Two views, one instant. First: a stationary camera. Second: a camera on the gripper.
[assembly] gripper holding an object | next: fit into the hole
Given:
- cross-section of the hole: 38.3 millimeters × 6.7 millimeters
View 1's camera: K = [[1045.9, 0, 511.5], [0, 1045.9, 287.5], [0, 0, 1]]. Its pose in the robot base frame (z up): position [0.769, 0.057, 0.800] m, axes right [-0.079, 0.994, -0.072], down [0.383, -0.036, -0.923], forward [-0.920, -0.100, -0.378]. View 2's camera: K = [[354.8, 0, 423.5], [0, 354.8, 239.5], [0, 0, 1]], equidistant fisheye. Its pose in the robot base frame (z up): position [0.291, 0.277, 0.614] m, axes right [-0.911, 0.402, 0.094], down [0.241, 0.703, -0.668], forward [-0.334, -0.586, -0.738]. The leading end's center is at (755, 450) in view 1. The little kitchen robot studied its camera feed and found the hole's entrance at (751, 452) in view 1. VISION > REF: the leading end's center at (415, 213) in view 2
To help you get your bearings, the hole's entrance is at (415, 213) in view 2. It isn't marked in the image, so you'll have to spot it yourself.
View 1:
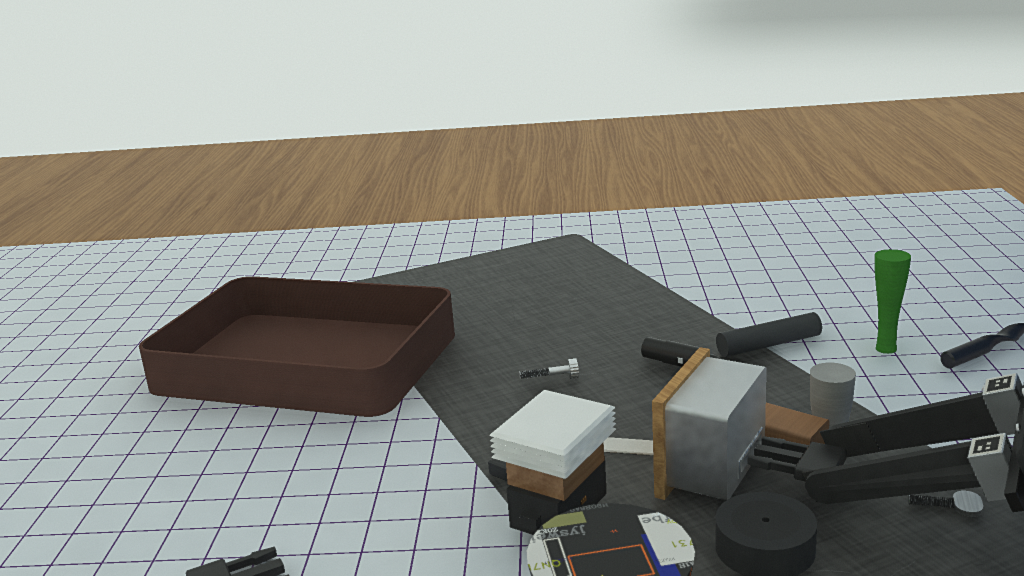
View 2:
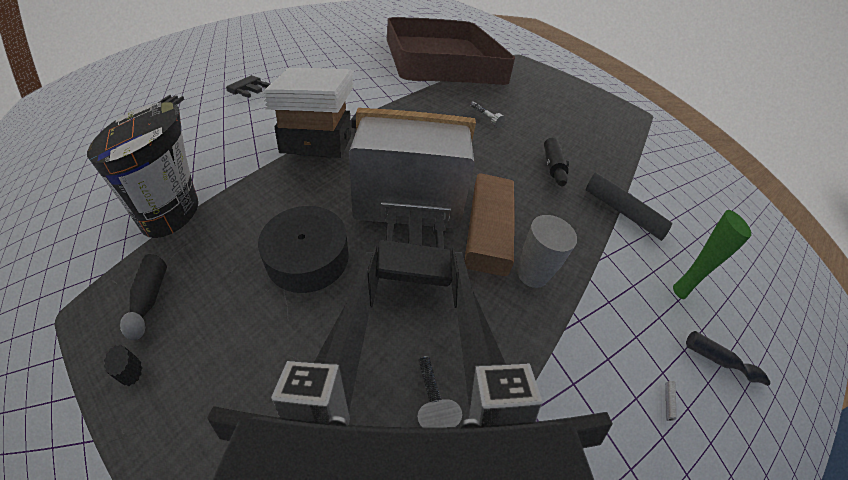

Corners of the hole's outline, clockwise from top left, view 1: (761, 432), (761, 442), (741, 473), (741, 463)
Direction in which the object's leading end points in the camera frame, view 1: [-0.88, -0.13, 0.46]
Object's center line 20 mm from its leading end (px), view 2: (414, 237)
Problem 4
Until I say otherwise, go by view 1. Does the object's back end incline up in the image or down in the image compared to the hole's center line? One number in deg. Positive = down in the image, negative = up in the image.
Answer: -0.4
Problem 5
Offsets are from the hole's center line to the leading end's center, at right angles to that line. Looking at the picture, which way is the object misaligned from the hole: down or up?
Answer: Up
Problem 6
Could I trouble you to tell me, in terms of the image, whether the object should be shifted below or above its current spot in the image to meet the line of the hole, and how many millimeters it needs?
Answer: Below, 1.9 mm
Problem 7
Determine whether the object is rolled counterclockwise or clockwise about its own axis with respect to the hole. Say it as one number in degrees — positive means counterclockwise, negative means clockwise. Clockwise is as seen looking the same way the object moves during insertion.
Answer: -6.9
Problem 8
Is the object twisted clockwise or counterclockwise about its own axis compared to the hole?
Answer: Clockwise
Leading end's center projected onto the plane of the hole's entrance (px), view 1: (751, 449)
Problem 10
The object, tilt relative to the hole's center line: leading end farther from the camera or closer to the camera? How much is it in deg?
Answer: 2.0° closer
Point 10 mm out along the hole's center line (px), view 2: (414, 224)
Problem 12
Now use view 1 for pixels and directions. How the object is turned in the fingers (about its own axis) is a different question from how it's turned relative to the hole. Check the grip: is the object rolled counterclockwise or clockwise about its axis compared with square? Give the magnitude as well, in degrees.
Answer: 12.2° clockwise
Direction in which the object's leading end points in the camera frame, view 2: [0.00, -0.75, 0.66]
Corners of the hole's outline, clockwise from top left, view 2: (384, 206), (446, 212), (445, 220), (384, 214)
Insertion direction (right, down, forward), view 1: [-0.86, -0.13, 0.49]
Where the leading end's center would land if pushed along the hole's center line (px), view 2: (415, 210)
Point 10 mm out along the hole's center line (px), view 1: (767, 456)
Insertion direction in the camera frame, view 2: [0.03, -0.74, 0.67]
